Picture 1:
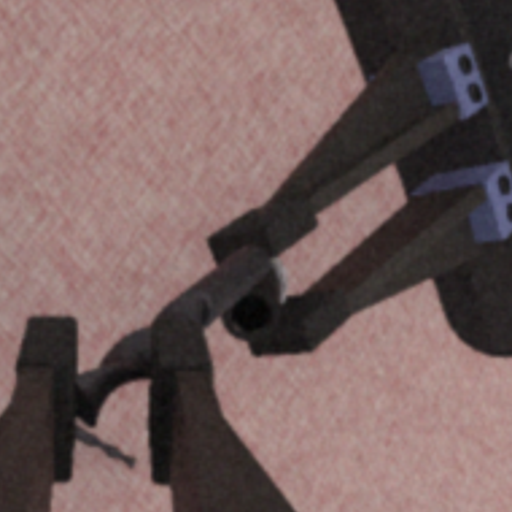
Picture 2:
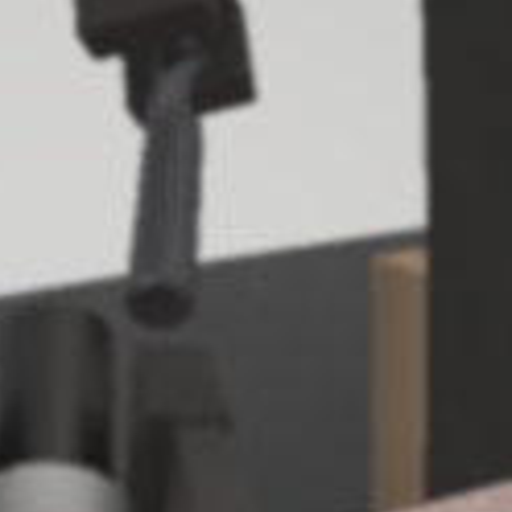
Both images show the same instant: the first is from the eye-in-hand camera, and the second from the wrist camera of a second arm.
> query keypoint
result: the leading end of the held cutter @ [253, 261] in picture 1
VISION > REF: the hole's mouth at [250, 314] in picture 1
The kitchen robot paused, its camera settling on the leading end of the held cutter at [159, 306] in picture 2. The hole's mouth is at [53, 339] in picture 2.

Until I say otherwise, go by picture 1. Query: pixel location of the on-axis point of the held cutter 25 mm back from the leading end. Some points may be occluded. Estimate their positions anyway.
[206, 300]
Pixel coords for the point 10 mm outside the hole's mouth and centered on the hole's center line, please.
[247, 332]
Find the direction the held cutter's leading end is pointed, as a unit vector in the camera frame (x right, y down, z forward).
[0.42, -0.36, 0.84]
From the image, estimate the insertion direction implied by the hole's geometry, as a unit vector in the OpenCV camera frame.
[0.16, -0.38, 0.91]
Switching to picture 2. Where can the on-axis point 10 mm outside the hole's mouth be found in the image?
[55, 258]
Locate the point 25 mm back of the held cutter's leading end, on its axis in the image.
[171, 167]
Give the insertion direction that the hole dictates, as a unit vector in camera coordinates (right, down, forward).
[-0.02, 0.85, -0.53]
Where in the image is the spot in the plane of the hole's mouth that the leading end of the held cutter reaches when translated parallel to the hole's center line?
[159, 314]
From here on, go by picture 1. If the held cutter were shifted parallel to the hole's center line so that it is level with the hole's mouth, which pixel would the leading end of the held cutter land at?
[253, 260]
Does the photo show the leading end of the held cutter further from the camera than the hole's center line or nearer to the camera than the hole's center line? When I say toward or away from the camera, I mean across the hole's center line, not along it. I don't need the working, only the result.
nearer
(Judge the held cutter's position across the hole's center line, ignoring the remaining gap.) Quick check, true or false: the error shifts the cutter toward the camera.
True
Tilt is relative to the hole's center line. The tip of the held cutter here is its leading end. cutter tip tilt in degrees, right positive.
15
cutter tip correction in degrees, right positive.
-15
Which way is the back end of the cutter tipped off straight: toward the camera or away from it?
The back end is tipped away from the camera.
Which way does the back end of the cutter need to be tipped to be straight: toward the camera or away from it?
The back end needs to be tipped toward the camera.
